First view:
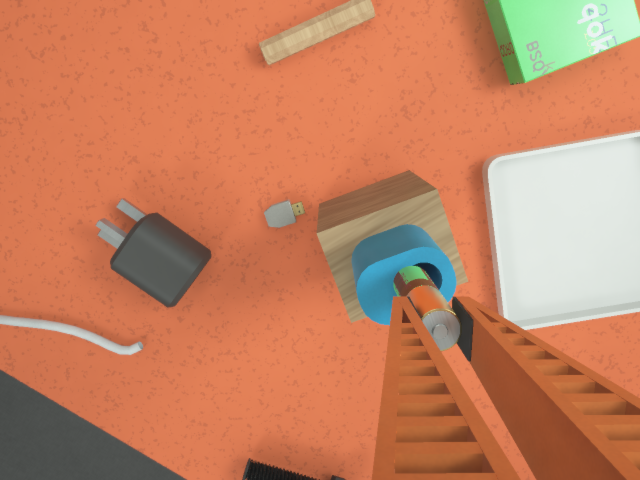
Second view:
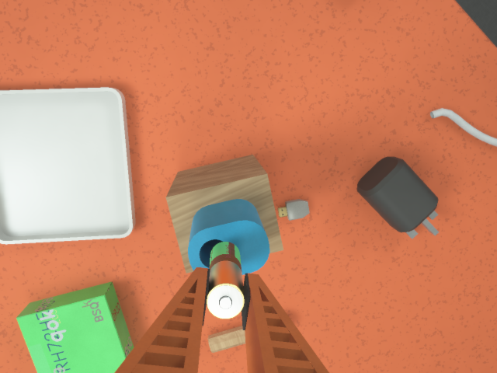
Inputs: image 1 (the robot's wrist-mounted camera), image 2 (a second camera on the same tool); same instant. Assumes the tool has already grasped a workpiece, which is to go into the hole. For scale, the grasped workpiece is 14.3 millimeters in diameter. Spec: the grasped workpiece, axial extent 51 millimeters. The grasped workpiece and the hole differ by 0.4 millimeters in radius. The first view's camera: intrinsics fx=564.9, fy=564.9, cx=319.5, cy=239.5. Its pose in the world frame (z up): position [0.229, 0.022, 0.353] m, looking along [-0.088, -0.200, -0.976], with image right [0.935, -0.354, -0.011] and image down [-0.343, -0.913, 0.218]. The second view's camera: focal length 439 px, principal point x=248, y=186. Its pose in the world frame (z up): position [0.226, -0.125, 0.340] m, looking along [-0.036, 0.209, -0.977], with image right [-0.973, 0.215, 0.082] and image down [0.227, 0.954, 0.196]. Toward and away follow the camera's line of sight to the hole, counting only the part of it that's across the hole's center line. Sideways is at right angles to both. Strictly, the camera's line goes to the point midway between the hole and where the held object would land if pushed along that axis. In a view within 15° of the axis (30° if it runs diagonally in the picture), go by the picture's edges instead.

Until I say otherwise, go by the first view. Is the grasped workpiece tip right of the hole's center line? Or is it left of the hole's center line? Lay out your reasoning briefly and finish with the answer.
Leading end at x=411, y=282, hole at x=423, y=280
Gap along the axis ≈ 1.4 mm
Pushed straight in, it lands at x=410, y=281
Its miss has a component of 11.6 px left
Scale that way ≈ 2.53 px/mm
Offset = 11.6 / 2.53 = 4.6 mm
=> left
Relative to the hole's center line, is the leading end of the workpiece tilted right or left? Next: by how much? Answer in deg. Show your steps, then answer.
Leading end at x=411, y=282
50 mm back along its center line: x=439, y=330
If it were straight, that would be at x=434, y=330
The difference has a component of 3.9 px right
At about 3.26 px/mm, that's 3.9 / 3.26 = 1.2 mm
Its back end leans asin(1.2 / 50) = 1° that way, so its leading end points left
=> 1° left
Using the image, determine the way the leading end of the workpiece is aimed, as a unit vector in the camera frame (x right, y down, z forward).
[-0.02, -0.22, 0.98]
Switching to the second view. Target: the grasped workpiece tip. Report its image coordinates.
x=225, y=255
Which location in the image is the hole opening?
x=215, y=254
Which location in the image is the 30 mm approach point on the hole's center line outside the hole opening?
x=215, y=279
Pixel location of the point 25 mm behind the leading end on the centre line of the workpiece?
x=225, y=275
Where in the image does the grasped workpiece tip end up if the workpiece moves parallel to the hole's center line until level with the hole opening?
x=225, y=254
